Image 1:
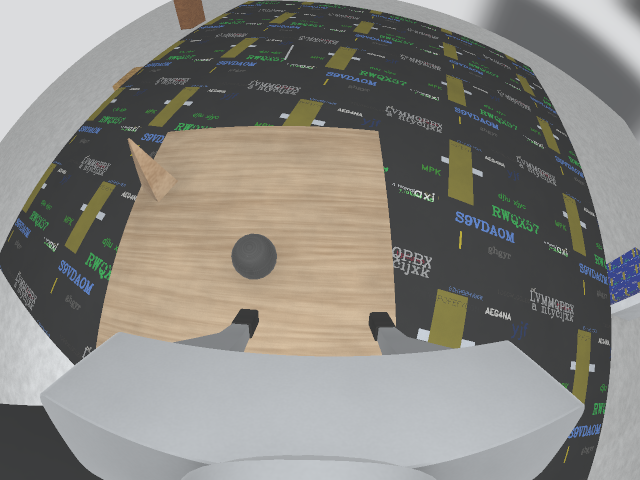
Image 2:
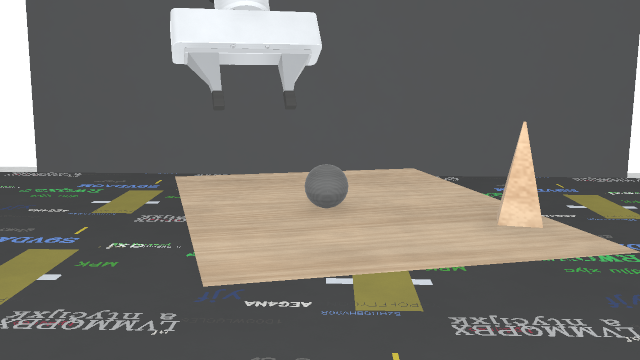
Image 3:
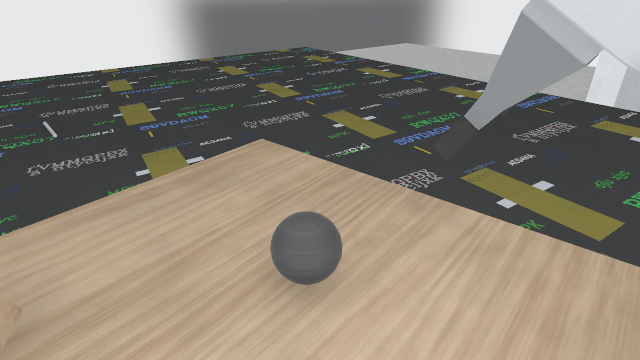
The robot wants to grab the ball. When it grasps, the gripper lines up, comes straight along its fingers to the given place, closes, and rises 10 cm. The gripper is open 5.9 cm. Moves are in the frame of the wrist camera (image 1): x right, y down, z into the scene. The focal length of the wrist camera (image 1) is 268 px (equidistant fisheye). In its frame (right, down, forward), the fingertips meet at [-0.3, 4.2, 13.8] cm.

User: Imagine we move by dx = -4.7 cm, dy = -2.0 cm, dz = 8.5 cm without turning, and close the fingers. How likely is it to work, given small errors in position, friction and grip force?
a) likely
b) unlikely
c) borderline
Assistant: c

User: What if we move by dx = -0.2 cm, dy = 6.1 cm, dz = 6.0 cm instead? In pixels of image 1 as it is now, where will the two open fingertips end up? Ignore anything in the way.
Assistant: [276, 366] and [349, 368]

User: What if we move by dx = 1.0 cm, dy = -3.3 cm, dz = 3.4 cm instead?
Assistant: [284, 251] and [375, 253]

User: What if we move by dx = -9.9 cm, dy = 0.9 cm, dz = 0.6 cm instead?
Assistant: [125, 313] and [199, 325]

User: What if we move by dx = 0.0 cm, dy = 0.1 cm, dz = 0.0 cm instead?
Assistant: [258, 319] and [368, 321]

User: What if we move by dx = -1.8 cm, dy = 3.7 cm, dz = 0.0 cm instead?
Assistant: [233, 374] and [334, 379]

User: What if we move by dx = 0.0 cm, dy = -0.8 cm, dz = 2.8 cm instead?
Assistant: [268, 292] and [361, 294]

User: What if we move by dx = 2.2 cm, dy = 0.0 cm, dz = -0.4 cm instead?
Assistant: [298, 319] and [409, 318]

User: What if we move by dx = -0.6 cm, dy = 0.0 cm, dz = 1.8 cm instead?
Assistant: [254, 307] and [352, 310]
